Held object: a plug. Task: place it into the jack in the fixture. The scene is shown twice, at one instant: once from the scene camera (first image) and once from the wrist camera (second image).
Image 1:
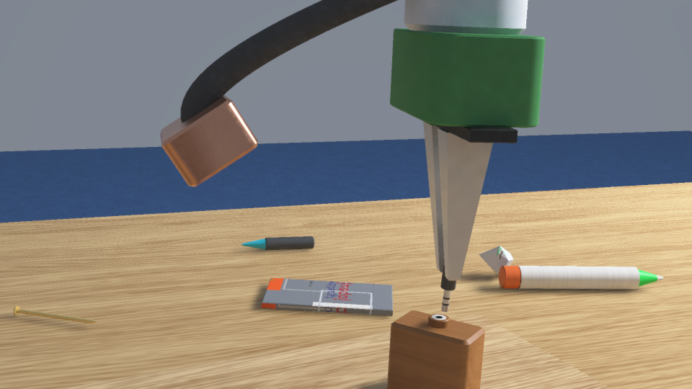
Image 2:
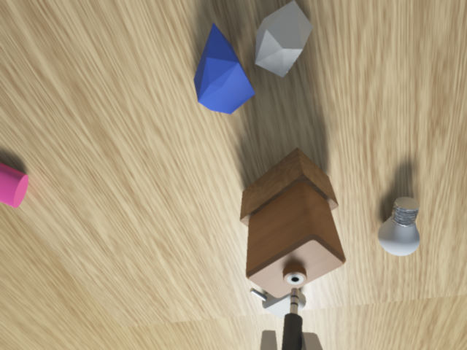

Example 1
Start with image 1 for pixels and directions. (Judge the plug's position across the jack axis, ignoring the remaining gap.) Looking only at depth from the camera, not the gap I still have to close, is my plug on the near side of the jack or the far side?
It's on the far side.
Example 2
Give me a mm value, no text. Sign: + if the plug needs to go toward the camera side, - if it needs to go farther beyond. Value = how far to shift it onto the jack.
1
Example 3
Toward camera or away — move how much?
1 mm toward the camera.
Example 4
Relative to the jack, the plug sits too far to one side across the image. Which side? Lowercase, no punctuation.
right
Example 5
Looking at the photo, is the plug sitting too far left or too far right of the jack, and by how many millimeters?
Too far right, 3 mm
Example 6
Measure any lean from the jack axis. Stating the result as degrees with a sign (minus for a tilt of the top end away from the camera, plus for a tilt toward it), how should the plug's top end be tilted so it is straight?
-8°
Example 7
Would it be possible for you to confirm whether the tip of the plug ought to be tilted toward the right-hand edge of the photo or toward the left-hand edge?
It ought to be tilted toward the right-hand edge.
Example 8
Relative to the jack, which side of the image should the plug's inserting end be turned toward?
Right
